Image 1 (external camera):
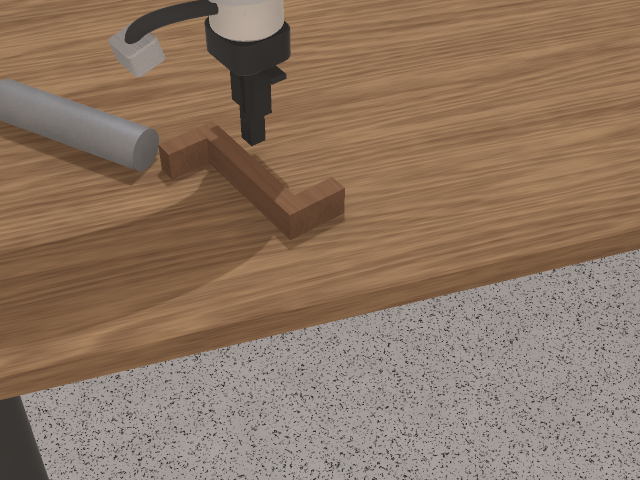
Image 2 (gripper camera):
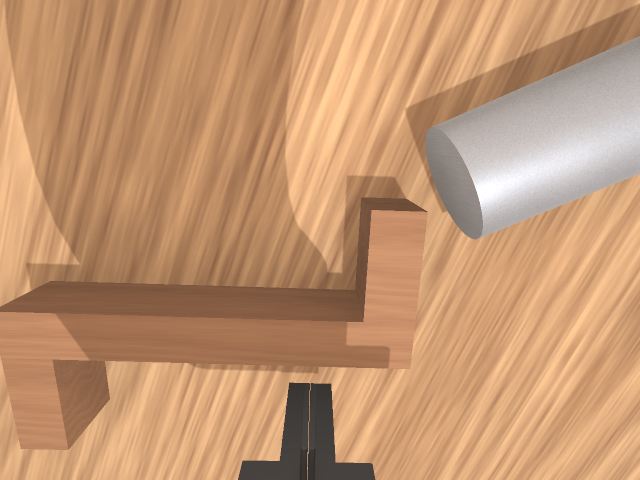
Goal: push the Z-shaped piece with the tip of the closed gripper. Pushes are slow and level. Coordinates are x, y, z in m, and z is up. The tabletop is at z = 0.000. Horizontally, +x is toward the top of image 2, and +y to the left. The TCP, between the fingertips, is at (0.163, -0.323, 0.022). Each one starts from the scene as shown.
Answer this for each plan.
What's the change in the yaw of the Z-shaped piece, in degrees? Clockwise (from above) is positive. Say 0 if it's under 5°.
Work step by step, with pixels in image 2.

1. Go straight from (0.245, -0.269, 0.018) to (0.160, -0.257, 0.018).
Center of mass: (217, 321)
Path: (156, 200) to (152, 400)
Looking along the push, its line passes 0.024 m right of the center of mass.
Pushing on the right turns it counterclockwise.
Answer: -30

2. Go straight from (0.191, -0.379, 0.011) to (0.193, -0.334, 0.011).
Center of mass: (217, 321)
Path: (442, 324) to (335, 320)
The line of the push goes through the center of mass.
That leaves almost no lever to turn it.
Answer: 0

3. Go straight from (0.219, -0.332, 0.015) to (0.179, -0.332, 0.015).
Center of mass: (217, 321)
Path: (331, 264) to (330, 355)
Looking along the push, its line passes 0.046 m left of the center of mass.
Pushing on the left turns it clockwise.
Answer: 18
